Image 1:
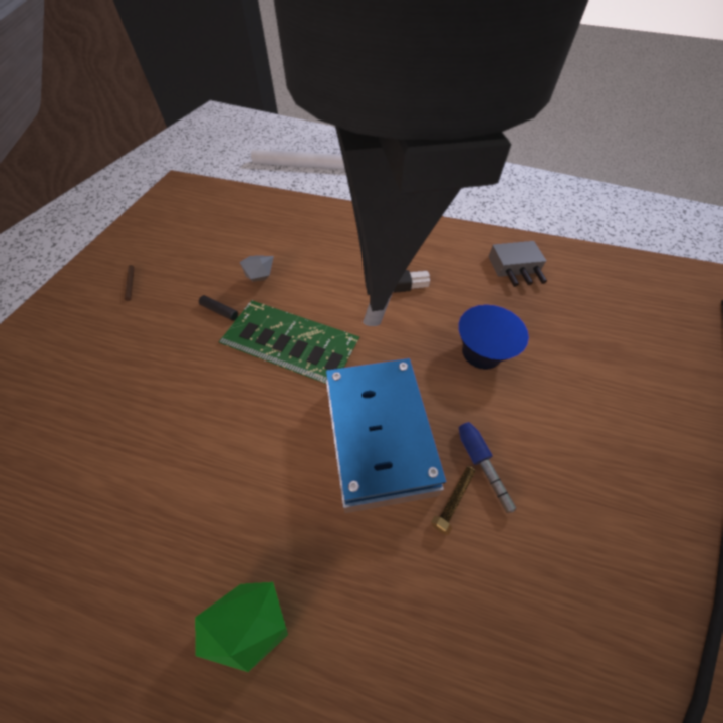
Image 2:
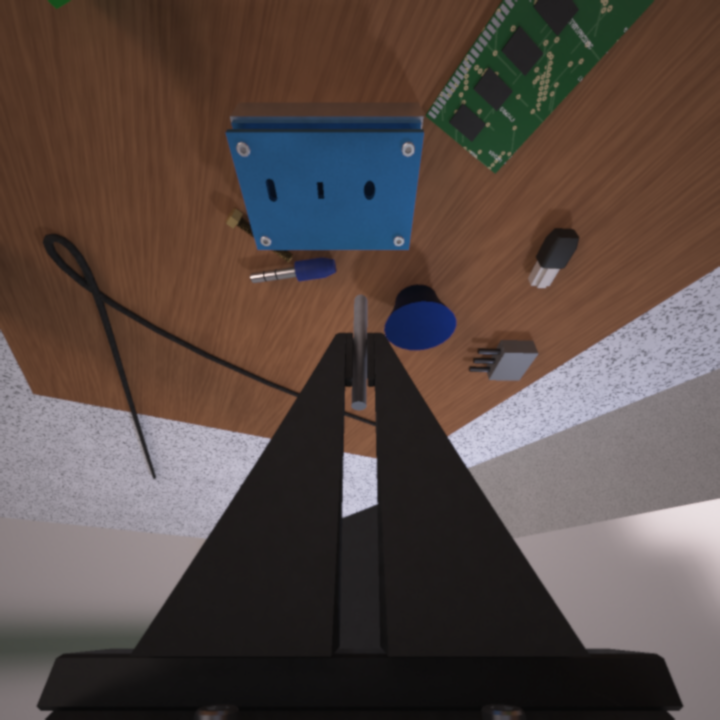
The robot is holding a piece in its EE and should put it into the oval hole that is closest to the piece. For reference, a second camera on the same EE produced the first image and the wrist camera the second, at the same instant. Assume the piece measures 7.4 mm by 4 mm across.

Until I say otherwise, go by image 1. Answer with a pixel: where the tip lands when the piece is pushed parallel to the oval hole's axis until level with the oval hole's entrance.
(368, 400)
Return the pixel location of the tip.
(371, 322)
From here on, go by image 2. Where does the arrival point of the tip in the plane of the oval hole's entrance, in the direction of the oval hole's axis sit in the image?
(360, 189)
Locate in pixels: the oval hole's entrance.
(369, 190)
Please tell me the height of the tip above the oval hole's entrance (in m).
0.0692
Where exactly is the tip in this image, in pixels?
(360, 301)
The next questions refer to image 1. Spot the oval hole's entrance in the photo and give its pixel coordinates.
(368, 394)
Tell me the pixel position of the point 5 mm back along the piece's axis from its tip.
(374, 314)
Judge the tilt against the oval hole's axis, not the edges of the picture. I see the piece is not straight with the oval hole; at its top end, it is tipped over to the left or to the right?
It is tipped to the right.
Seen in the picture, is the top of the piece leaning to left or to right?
right
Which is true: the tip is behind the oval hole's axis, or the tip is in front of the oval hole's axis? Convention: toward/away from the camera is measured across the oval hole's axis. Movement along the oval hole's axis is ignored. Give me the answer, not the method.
in front
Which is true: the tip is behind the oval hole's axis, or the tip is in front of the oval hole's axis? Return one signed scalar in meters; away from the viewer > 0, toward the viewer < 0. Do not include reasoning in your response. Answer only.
-0.0038
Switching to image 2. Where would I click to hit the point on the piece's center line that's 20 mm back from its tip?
(359, 361)
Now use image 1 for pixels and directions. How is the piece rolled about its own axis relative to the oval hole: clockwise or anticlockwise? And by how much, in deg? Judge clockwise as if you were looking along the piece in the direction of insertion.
0.0°
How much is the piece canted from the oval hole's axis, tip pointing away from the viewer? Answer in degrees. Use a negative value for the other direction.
-1.6
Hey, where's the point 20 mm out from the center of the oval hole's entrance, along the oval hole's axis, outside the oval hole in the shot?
(369, 376)
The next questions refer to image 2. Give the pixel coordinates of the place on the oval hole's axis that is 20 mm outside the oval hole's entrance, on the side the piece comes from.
(370, 215)
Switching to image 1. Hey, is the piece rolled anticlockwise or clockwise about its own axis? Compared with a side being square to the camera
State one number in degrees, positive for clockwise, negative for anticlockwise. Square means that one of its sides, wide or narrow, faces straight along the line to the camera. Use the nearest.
-25.8
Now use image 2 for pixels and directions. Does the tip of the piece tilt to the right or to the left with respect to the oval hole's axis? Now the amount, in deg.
1.3° right
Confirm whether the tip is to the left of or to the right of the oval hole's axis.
left
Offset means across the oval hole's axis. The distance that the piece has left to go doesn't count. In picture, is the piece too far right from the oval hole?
No
